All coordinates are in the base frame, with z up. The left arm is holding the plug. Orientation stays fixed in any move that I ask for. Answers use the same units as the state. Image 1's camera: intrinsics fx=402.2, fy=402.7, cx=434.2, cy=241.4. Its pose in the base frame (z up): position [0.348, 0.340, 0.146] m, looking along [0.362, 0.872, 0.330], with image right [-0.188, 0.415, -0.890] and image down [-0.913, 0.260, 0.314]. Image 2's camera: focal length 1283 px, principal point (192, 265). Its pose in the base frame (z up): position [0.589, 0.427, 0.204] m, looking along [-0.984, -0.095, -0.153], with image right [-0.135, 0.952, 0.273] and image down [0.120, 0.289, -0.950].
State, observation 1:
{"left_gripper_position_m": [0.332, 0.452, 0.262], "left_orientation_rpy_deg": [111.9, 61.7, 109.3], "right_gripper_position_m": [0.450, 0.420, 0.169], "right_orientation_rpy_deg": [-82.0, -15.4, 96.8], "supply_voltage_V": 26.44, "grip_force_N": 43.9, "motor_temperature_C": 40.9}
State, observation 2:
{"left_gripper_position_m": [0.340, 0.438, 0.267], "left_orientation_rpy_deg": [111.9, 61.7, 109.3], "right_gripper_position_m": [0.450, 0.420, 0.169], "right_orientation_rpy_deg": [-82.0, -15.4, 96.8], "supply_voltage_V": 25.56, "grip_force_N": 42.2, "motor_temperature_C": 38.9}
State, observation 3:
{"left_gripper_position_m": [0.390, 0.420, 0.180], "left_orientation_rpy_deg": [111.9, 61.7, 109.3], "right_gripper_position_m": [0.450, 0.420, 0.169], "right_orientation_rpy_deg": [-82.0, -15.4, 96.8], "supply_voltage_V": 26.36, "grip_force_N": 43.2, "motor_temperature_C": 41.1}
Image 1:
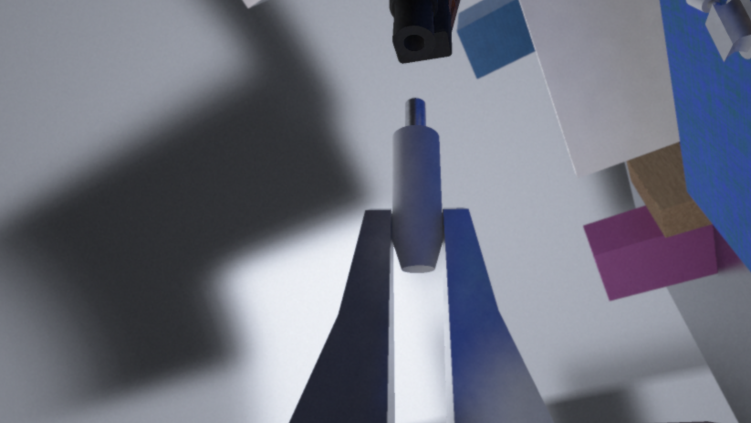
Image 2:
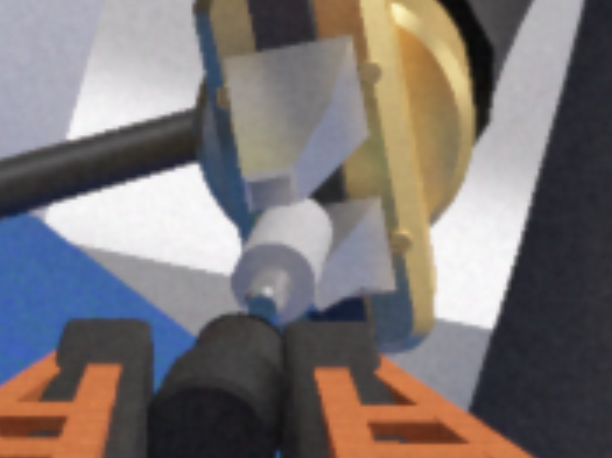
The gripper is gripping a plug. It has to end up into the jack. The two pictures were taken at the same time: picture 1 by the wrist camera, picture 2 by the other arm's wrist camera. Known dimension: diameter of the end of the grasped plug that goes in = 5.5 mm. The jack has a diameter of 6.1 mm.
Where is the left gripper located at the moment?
[0.390, 0.420, 0.180]
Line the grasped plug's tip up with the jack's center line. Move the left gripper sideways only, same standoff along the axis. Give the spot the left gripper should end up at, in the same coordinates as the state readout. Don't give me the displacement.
[0.390, 0.420, 0.180]
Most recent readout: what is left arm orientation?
[111.9, 61.7, 109.3]
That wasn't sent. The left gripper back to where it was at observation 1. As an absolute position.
[0.332, 0.452, 0.262]
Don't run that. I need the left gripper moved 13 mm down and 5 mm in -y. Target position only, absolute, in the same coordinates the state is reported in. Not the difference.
[0.390, 0.415, 0.167]
